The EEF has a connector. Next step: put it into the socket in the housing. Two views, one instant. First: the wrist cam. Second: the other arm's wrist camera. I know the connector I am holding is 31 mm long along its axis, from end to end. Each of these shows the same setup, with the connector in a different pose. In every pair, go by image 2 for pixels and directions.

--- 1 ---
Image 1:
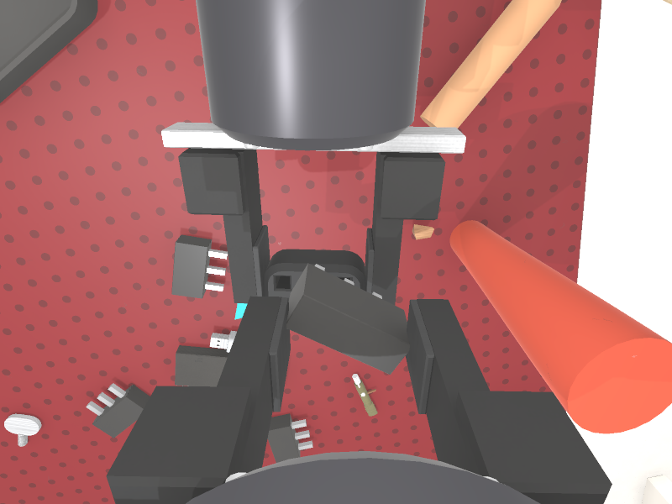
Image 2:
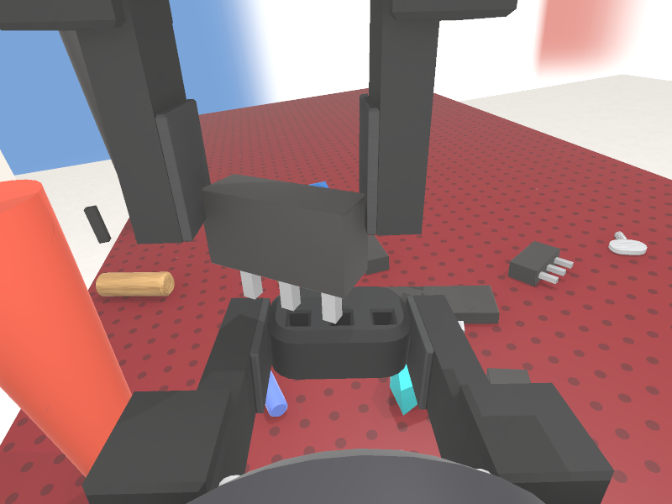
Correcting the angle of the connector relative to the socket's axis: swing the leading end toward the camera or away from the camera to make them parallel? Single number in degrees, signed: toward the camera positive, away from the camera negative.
-2
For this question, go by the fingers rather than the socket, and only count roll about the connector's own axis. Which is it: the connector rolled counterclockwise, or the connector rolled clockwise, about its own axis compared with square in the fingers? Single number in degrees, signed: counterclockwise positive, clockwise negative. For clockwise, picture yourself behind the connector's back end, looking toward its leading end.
-28
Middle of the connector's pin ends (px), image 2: [291, 305]
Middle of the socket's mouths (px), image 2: [341, 317]

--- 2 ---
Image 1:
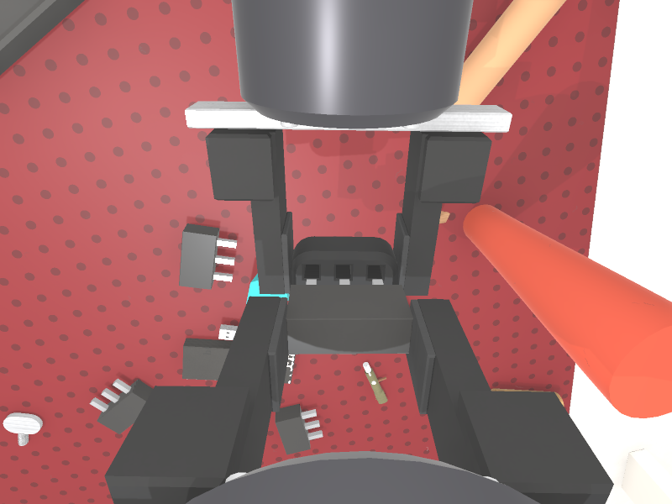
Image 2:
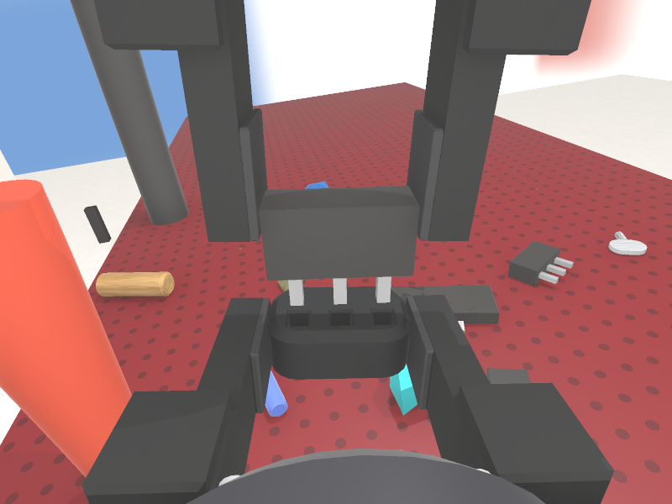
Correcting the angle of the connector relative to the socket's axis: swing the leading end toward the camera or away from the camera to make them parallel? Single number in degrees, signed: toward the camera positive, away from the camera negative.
0
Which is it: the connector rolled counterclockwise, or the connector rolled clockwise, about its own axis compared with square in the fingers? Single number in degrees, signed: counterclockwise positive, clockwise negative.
0
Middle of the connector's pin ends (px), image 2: [340, 300]
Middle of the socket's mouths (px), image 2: [341, 317]

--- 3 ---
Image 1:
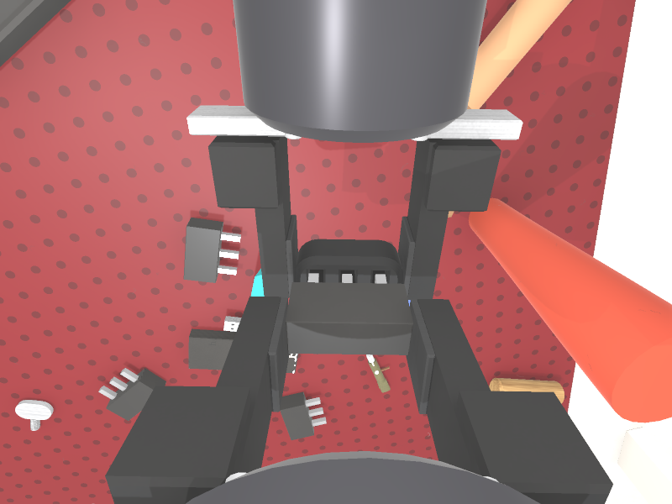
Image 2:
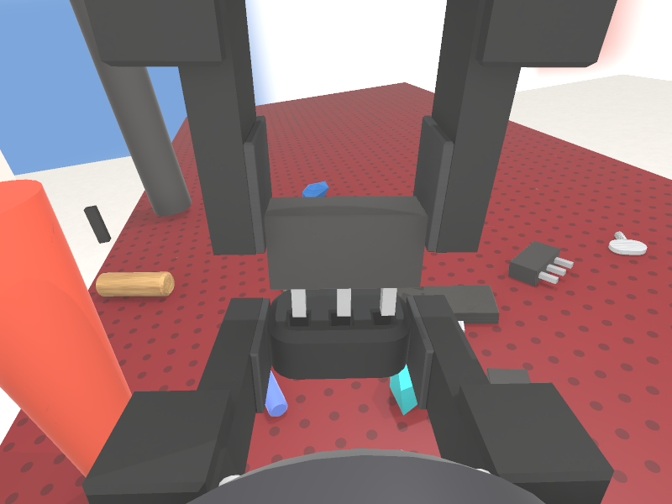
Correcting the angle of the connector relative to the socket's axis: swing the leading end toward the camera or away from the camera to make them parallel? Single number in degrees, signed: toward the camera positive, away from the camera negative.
-3
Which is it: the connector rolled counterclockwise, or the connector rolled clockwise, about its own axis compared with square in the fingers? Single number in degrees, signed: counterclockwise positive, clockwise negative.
0
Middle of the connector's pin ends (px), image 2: [343, 312]
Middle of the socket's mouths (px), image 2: [341, 317]

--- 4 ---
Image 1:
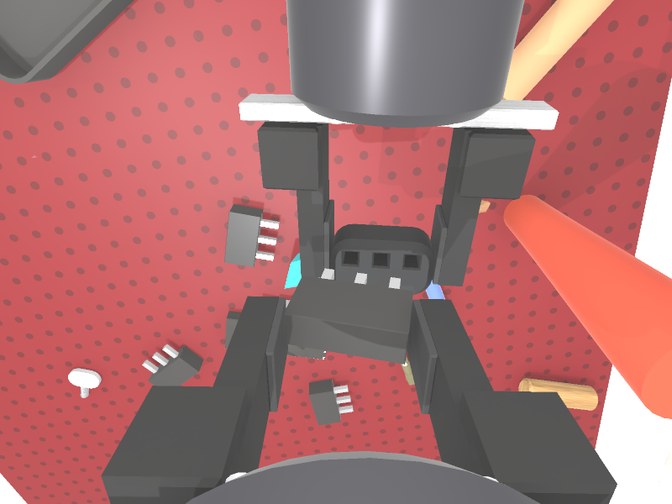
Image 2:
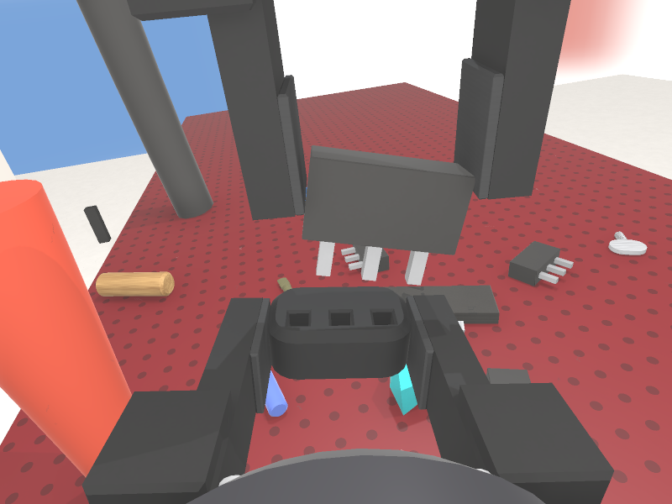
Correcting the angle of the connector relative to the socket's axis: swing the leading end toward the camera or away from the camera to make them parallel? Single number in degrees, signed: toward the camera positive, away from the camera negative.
-5
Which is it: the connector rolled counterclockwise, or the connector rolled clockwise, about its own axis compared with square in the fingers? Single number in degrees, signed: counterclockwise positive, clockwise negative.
1
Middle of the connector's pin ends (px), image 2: [368, 276]
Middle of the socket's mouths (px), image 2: [341, 317]

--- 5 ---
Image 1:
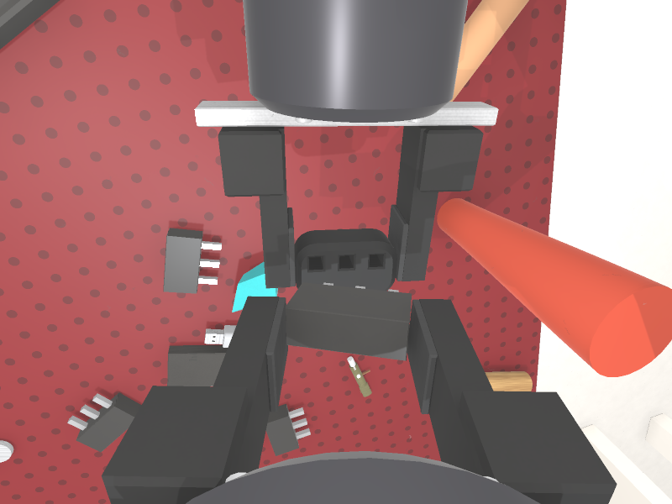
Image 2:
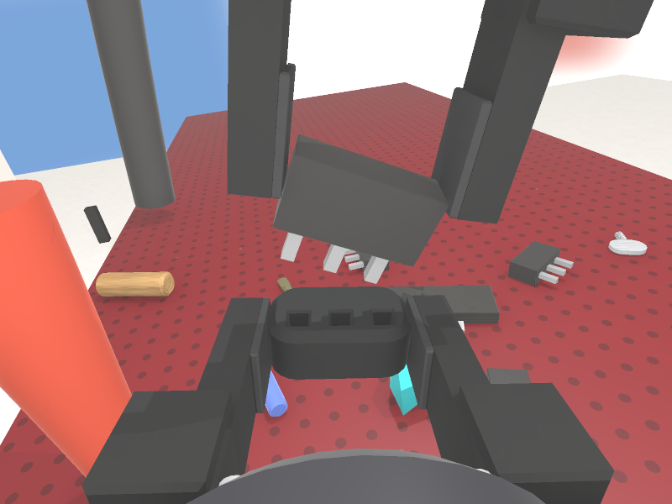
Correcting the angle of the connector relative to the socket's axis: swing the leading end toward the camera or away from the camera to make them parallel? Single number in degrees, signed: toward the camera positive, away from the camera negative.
5
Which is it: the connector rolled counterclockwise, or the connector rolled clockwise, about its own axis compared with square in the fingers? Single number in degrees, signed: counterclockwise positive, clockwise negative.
0
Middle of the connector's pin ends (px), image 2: [329, 267]
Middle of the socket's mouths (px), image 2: [341, 317]
